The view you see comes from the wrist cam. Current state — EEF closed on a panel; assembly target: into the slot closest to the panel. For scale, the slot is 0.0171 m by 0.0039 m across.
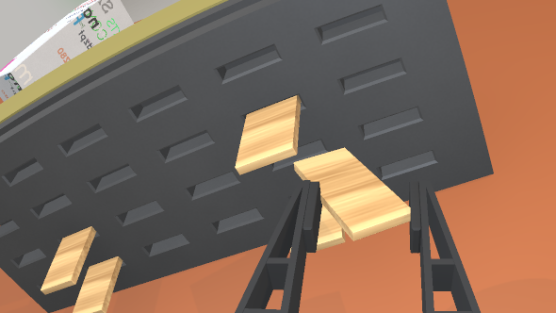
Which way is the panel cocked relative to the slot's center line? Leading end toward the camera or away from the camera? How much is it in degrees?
away, 12°
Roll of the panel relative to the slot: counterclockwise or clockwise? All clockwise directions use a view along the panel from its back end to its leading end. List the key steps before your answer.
Across its leading end, its midline runs from [293, 166] to [344, 151]
Matched to the slot, that would run from [296, 173] to [342, 144]
So it's rolled about 18° clockwise
Answer: clockwise
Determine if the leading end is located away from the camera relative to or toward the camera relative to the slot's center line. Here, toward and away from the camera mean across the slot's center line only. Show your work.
Leading end at [319, 158], slot at [296, 155]
Gap along the axis ≈ 4.9 mm
Pushed straight in, it lands at [319, 148]
Its miss has a component of 7.2 px toward the camera
Scale that way ≈ 2.76 px/mm
Offset = 7.2 / 2.76 = 2.6 mm
Answer: toward
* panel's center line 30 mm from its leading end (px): [366, 207]
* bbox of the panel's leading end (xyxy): [293, 147, 345, 170]
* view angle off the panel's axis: 33°
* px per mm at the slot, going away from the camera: 2.7
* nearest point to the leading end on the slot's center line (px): [295, 165]
